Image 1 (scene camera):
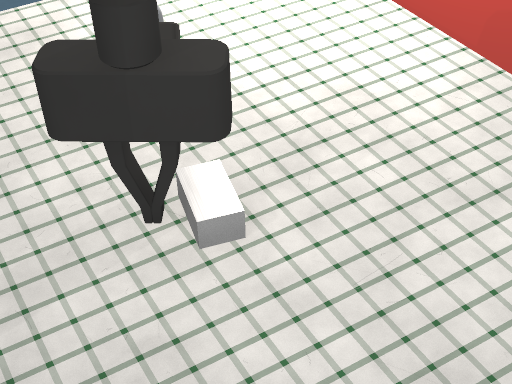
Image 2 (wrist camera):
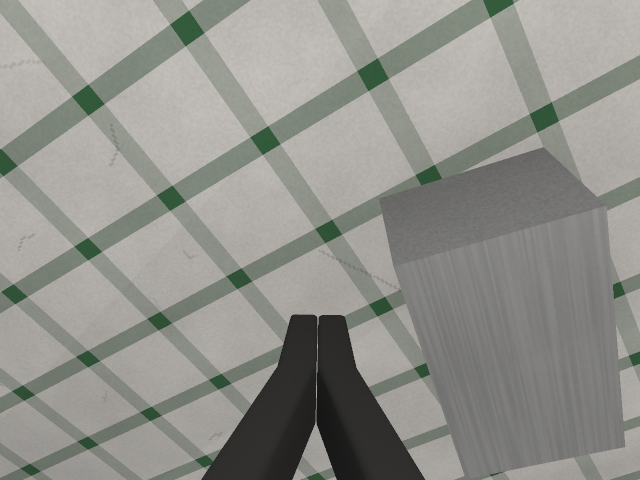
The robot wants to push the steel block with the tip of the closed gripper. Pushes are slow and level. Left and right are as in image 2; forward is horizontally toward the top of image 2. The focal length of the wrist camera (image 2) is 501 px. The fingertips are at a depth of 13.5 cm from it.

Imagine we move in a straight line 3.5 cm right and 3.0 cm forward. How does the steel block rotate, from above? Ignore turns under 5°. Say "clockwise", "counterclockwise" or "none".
clockwise

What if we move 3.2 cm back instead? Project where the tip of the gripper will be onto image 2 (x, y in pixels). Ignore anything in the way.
(317, 426)

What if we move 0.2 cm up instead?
(317, 351)

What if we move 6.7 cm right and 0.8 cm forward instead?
(575, 323)

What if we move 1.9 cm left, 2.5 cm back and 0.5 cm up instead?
(251, 423)
